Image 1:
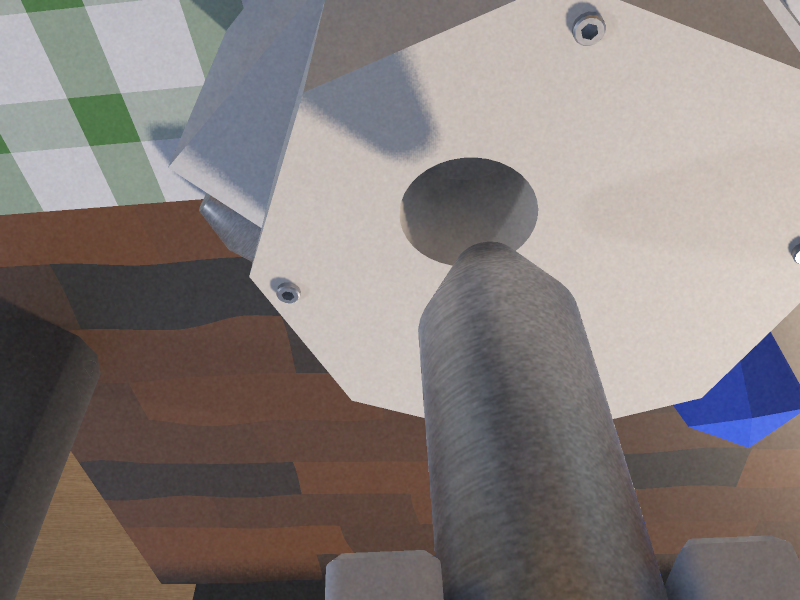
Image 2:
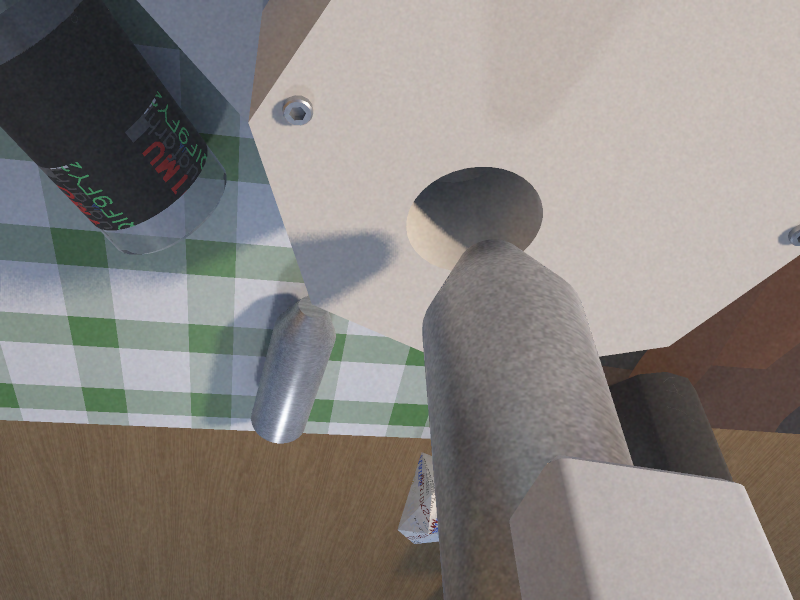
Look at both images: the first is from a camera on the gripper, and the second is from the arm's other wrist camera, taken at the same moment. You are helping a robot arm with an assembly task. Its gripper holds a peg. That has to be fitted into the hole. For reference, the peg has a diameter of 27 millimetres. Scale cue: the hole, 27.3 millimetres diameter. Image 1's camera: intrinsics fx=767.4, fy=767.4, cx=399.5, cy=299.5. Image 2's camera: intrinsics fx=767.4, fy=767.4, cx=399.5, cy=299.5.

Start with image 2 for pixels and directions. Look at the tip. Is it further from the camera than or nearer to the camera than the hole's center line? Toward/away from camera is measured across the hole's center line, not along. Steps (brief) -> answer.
Image 2: tip at (490, 265), hole at (474, 222)
Image 1: tip at (487, 267), hole at (468, 215)
Let g be the gap along the axis, d the offset away from image 2's camera, and s the offset to the right in image 2
s ≈ 1.3 mm
In image 2 it looks 8.3 mm out along the axis: 0.66 g + 0.75 d = 8.3
In image 1 it looks 2.9 mm across the axis (right is positive): -0.91 d + 0.41 s = 2.9
Solving: g = 15.5 mm, d = -2.6 mm
So: Nearer

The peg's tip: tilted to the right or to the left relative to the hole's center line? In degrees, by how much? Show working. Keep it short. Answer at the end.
Tip at (490, 265)
30 mm back along its center line: (514, 389)
If it were straight, that would be at (518, 399)
The difference has a component of 2.1 px to the left
At about 6.52 px/mm, that's 2.1 / 6.52 = 0.3 mm
Its rear end leans asin(0.3 / 30) = 1° that way, so its tip points to the right
So: 1° right

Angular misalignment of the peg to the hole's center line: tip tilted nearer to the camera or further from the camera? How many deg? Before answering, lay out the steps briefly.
If it were straight, the peg would be seen about 45° from end-on
It's seen about 40° from end-on
Its rear end leans 45 - 40 = 5° nearer to the camera, so its tip points further from the camera
So: 5° further

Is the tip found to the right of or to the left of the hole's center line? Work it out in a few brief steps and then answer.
Tip at (490, 265), hole at (474, 222)
Gap along the axis ≈ 15.4 mm
Pushed straight in, it lands at (479, 211)
Its miss has a component of 6.7 px to the right
Scale that way ≈ 5.1 px/mm
Offset = 6.7 / 5.1 = 1.3 mm
So: Right
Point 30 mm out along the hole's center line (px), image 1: (473, 326)
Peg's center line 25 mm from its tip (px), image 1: (505, 367)
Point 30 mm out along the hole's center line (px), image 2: (497, 336)
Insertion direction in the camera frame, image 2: [-0.07, -0.72, 0.69]
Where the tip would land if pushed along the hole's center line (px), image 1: (483, 215)
